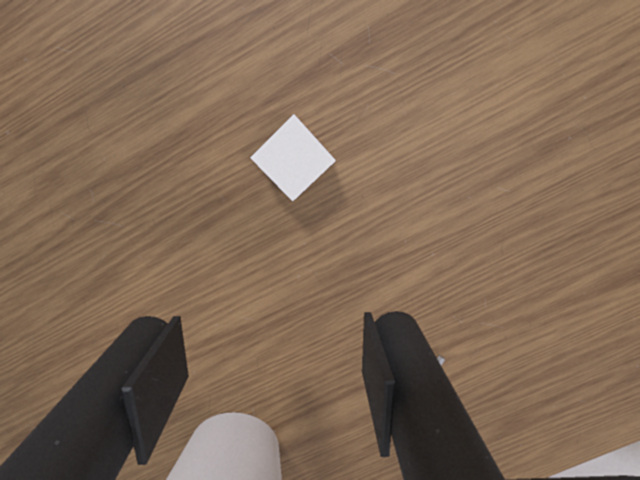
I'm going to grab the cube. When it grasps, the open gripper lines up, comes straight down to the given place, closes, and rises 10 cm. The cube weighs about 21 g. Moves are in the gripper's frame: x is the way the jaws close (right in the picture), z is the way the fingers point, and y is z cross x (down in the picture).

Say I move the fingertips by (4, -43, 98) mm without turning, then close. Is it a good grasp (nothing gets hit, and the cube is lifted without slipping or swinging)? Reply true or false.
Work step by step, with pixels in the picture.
Open fingertips: (248, 158) and (345, 157)
Their height above the table: 17 mm
Way in: clear.
The fingers overlap it by 11 mm from their tips.
Width at the pads: 39 mm
Once gripped, the pads press on it head-on.
Weight: about 21 g
Center of mass: (294, 156), 0 mm horizontally from the middle of where it's gripped
The pads can hold that.
Answer: true

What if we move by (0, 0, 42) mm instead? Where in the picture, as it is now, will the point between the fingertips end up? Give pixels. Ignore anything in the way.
(284, 281)

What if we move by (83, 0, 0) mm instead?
(567, 337)

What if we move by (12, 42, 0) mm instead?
(319, 459)

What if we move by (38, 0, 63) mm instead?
(372, 261)

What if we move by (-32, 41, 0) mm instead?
(175, 460)

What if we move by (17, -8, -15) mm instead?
(339, 352)

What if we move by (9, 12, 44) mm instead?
(306, 306)
